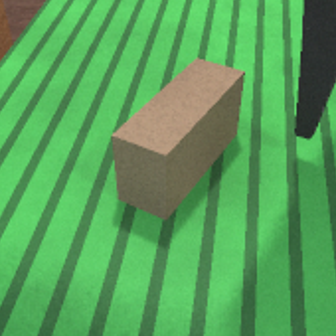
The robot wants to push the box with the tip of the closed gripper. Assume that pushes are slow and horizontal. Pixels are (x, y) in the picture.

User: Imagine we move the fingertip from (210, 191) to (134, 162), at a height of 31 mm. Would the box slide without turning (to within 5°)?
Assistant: No.
